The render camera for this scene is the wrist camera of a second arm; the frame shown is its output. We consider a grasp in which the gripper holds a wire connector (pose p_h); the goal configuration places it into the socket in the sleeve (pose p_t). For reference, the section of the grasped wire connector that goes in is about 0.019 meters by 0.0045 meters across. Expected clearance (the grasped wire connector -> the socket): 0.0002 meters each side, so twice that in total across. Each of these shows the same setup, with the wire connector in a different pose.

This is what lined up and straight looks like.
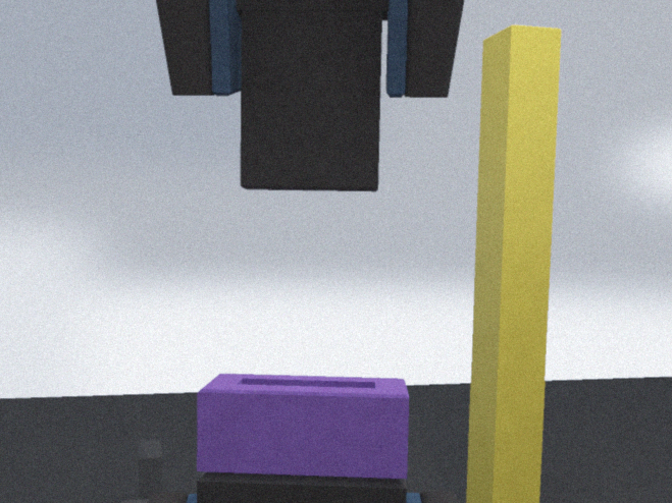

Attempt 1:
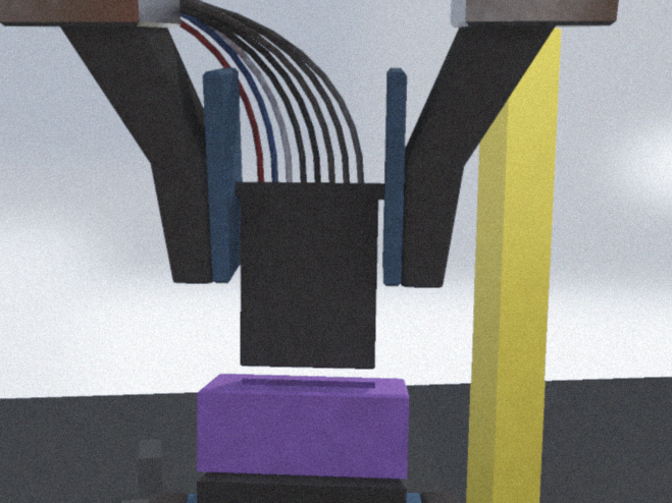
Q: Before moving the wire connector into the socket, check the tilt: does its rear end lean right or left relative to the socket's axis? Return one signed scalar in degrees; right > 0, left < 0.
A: 0

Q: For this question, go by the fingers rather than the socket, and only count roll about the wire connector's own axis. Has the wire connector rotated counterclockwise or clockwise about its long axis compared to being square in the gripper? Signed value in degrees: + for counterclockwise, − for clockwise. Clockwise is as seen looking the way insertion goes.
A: 0

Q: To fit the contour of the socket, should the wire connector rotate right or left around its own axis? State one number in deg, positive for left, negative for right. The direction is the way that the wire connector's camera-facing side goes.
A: 0
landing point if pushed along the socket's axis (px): [308, 383]
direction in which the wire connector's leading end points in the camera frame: [-0.01, 1.00, 0.08]

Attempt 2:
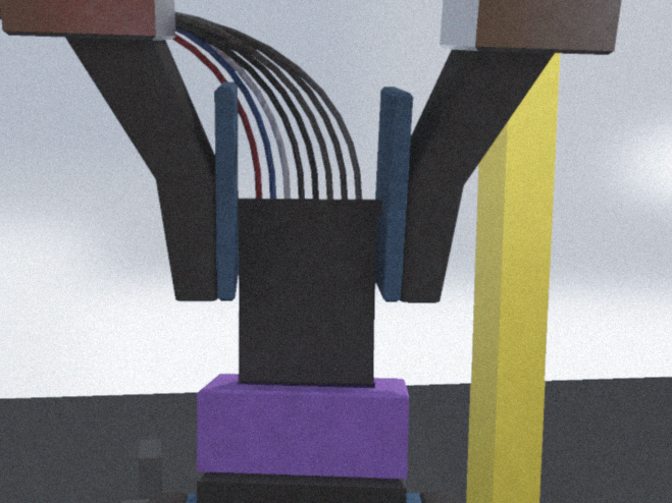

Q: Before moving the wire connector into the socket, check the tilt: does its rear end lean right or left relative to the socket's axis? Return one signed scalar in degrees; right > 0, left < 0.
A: 0

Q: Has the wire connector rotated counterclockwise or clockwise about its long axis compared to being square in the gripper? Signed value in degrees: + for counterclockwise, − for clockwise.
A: -8

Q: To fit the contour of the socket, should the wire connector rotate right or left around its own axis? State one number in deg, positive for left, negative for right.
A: 0
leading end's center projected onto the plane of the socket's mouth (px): [307, 383]
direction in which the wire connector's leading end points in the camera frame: [-0.01, 1.00, 0.08]

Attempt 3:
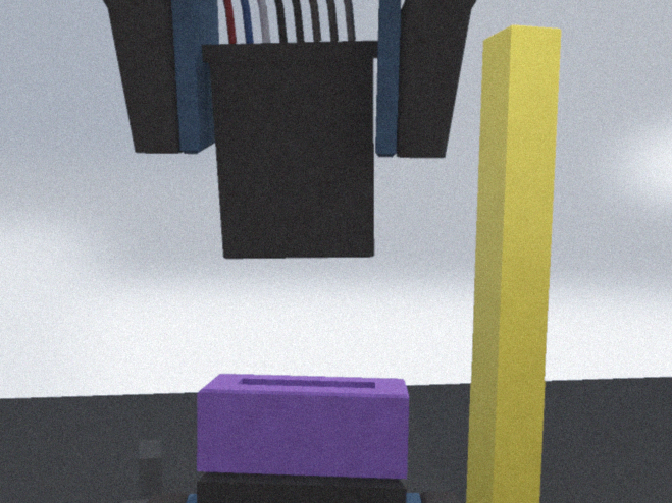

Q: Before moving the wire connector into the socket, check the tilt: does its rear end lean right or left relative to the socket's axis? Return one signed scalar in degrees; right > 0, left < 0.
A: -3

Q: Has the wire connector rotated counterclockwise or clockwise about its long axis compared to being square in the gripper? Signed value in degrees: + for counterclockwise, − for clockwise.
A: 2

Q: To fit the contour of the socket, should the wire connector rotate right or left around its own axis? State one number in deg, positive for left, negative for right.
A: 1
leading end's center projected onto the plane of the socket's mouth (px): [297, 396]
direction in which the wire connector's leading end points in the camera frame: [0.02, 0.95, 0.32]

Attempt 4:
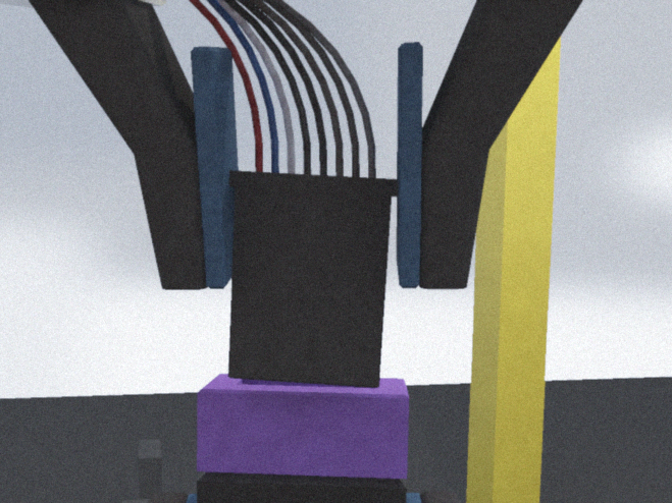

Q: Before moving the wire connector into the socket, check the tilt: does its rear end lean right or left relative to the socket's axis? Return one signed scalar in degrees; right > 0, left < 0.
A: 2

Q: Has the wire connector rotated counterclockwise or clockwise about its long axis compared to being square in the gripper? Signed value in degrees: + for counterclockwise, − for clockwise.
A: 0

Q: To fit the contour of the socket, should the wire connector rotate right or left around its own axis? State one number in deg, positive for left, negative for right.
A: 0
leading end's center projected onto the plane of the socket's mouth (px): [304, 399]
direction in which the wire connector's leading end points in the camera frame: [-0.06, 0.99, 0.12]
